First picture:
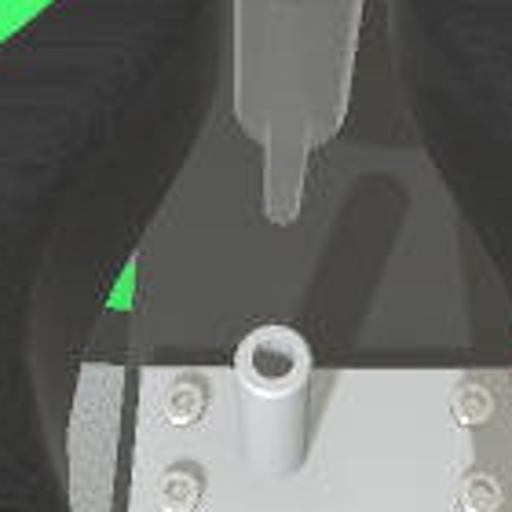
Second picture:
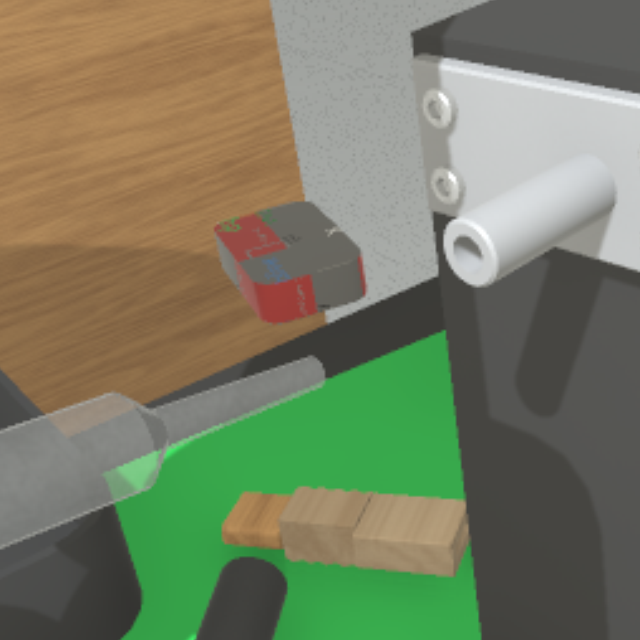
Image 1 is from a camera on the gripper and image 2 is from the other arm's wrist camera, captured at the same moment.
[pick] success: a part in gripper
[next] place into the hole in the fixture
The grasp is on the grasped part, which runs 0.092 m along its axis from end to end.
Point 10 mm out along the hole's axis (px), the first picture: (272, 312)
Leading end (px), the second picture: (315, 371)
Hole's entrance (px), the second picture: (467, 254)
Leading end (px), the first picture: (282, 209)
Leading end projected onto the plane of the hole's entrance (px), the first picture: (282, 323)
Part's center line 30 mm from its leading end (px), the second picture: (50, 470)
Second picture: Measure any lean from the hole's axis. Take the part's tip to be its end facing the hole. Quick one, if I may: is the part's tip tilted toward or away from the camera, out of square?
Away
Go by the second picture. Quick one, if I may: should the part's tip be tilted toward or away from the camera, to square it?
Toward
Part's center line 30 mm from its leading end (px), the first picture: (294, 52)
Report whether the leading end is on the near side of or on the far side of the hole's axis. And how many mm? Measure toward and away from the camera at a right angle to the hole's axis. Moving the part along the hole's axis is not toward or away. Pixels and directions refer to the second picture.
Far side, 3 mm
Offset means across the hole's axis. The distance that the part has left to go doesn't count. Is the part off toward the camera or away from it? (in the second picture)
away
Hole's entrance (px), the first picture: (273, 358)
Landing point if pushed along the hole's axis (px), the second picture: (465, 284)
